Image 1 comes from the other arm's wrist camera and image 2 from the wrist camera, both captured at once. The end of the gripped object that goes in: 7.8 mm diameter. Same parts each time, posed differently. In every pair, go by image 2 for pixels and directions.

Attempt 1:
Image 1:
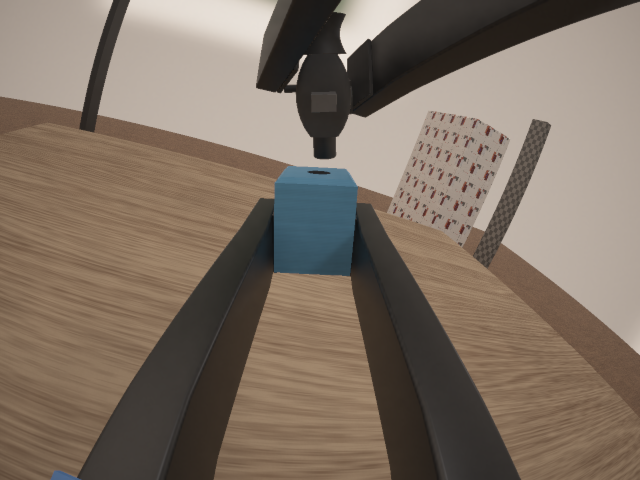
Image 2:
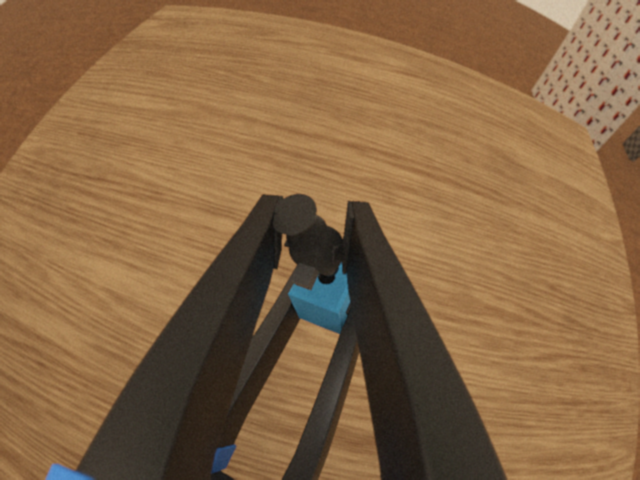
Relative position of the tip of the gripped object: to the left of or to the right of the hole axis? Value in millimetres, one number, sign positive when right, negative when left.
2.5
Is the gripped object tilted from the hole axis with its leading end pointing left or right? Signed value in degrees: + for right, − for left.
10
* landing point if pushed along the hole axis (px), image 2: (331, 274)
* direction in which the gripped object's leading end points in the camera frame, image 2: [0.27, 0.45, 0.85]

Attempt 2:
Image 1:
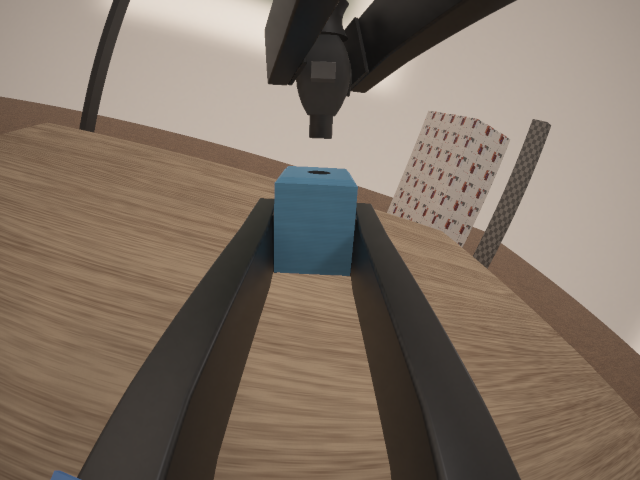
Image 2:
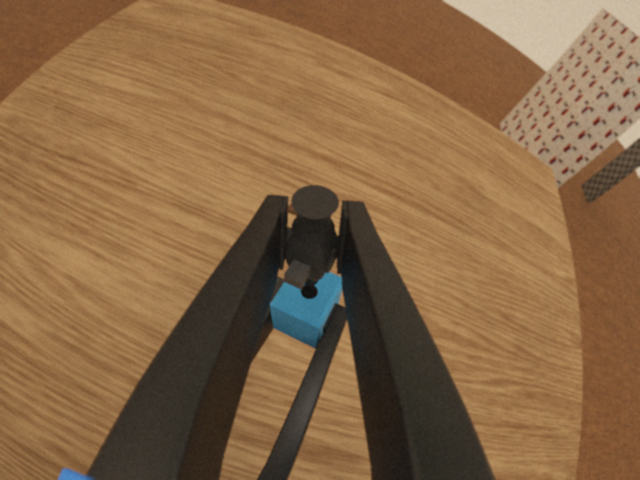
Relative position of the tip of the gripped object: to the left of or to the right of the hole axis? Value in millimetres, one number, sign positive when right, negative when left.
-0.2
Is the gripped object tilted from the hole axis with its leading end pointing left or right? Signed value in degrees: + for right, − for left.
0
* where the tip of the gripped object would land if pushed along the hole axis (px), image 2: (309, 291)
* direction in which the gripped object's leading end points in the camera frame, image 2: [-0.06, 0.62, 0.78]

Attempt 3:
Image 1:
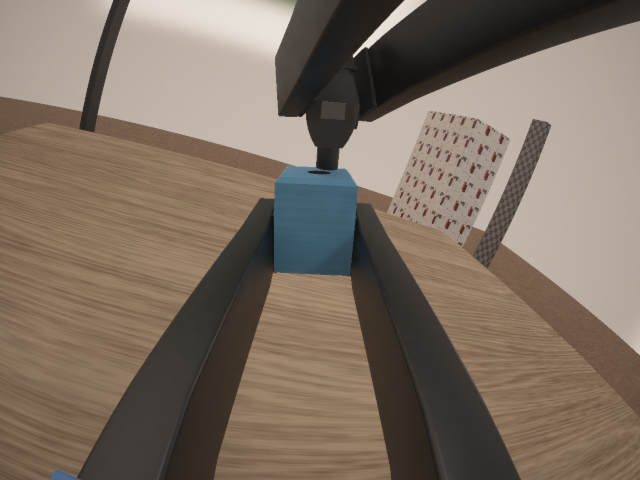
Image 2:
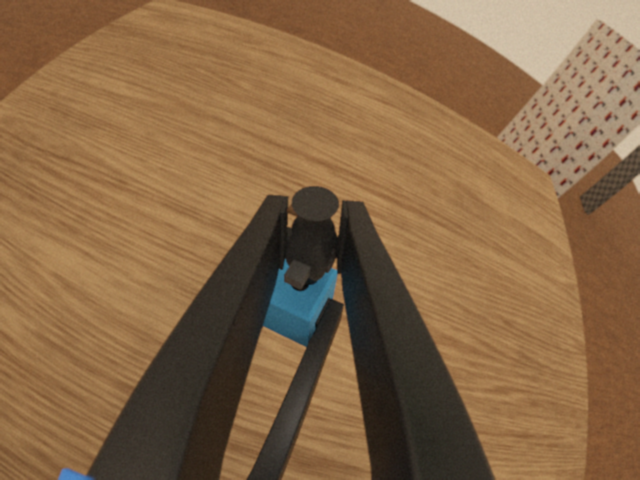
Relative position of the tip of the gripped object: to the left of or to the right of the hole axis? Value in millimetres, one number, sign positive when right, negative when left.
4.1
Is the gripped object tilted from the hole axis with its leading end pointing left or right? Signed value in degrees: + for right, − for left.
0
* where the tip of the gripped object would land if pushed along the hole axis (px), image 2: (309, 279)
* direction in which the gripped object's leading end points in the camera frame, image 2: [-0.06, 0.60, 0.80]
